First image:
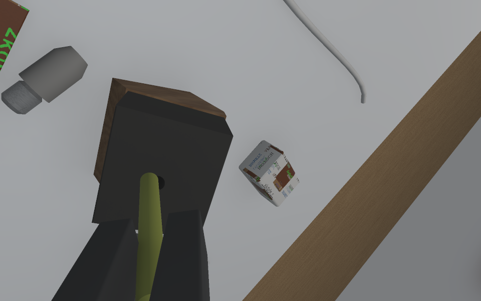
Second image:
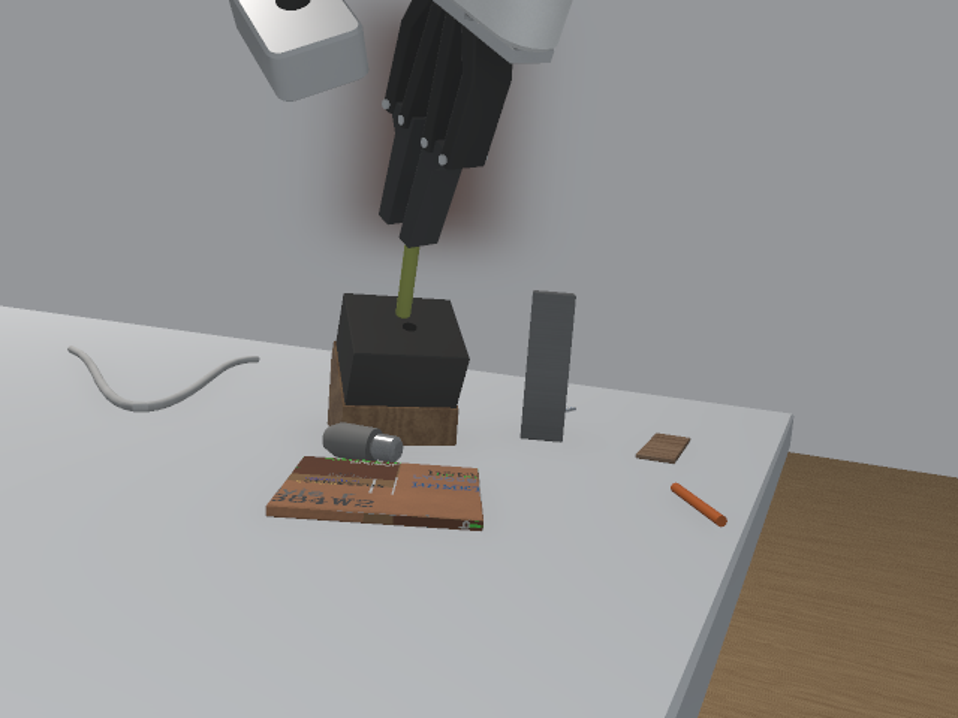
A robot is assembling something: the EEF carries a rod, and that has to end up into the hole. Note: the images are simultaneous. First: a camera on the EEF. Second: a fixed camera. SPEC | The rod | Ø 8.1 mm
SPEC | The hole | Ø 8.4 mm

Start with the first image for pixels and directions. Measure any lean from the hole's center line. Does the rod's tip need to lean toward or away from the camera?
It needs to lean toward the camera.
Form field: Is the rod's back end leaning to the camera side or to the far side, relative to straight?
The back end leans 2.0° to the camera side.
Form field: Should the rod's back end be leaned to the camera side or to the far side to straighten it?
The back end should be leaned 2.0° to the far side.
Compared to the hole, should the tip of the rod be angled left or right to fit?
Right.
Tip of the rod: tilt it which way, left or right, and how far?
5.4° to the right
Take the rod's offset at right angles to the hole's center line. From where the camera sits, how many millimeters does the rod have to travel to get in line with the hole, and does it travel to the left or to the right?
4 mm, to the right
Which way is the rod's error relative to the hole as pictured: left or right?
Left
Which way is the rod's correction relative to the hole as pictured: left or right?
Right
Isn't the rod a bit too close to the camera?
Yes
